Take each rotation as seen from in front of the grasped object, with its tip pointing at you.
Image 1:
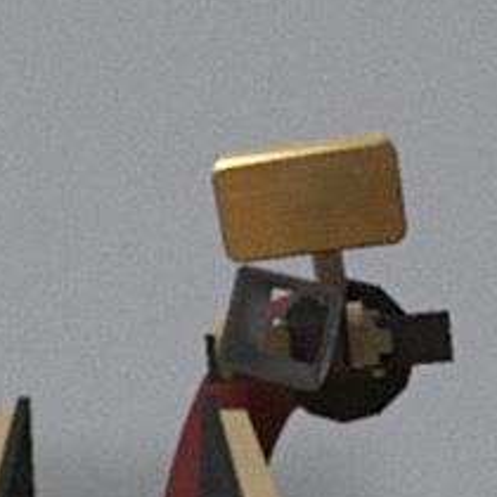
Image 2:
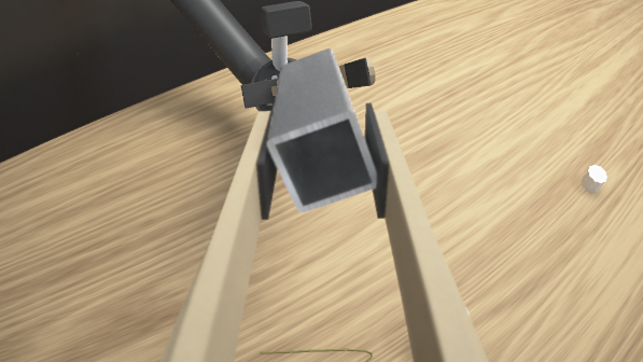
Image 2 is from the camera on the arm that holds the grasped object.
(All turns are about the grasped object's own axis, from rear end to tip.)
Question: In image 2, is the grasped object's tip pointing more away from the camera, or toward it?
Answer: away
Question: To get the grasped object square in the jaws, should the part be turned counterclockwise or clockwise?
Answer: counterclockwise
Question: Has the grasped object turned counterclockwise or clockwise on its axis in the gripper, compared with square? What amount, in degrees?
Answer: clockwise, 20°
